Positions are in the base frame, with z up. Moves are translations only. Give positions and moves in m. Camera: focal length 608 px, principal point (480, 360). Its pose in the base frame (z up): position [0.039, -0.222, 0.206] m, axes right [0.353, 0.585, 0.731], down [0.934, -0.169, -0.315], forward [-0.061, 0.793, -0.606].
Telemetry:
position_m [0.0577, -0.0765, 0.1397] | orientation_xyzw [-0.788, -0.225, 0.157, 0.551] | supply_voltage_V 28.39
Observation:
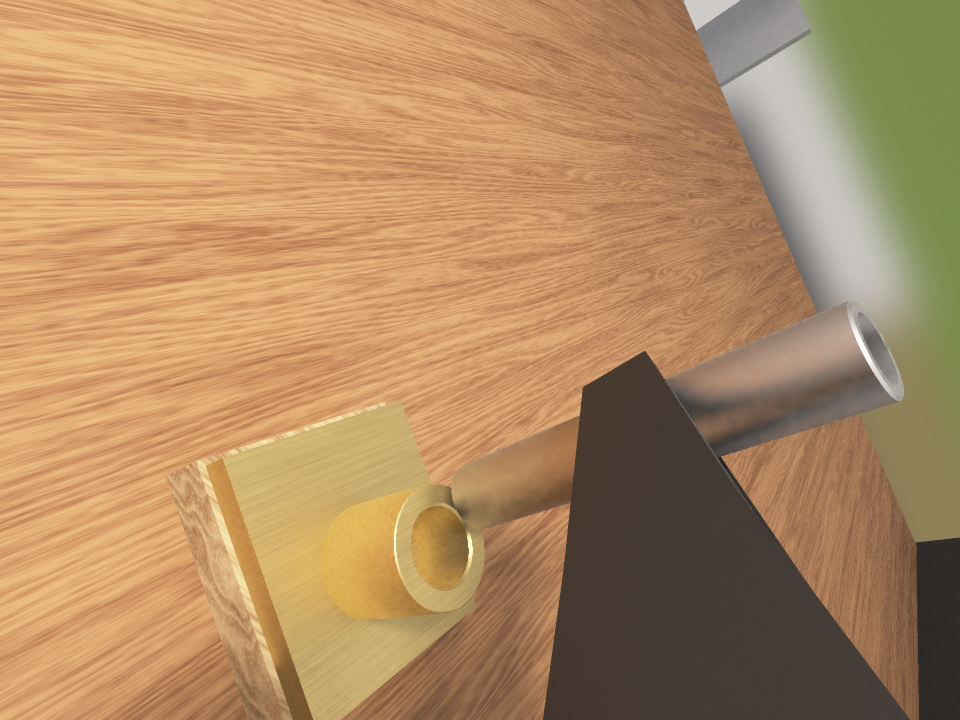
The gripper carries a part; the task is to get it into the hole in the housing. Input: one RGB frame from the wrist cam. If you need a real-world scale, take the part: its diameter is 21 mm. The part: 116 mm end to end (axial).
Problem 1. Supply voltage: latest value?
28.39 V

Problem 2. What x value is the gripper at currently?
0.0577

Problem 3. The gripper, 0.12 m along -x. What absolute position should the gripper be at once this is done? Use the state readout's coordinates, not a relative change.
[-0.0623, -0.0765, 0.1397]
